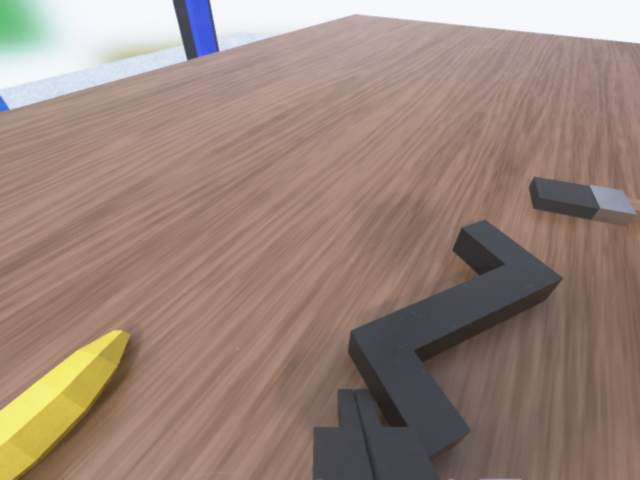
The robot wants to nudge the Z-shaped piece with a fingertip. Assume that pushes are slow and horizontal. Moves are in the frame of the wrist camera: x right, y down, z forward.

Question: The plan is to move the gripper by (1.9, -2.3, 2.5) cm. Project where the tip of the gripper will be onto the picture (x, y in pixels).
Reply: (381, 337)

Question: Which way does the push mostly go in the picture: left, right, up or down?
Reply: up

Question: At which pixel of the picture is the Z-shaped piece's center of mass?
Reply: (459, 313)

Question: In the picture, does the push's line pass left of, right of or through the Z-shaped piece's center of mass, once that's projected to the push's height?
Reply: Left of it

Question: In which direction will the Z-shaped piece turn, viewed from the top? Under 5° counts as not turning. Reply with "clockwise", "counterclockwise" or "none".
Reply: clockwise
